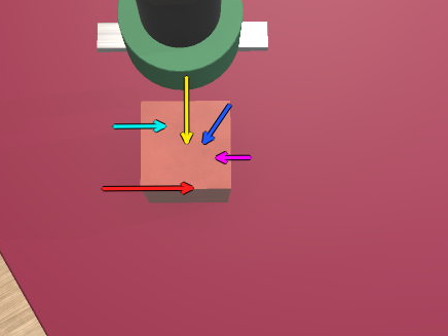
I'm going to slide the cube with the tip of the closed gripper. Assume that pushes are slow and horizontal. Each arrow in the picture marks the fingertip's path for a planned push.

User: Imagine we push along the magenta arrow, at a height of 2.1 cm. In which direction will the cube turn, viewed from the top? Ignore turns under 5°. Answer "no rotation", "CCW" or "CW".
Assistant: no rotation
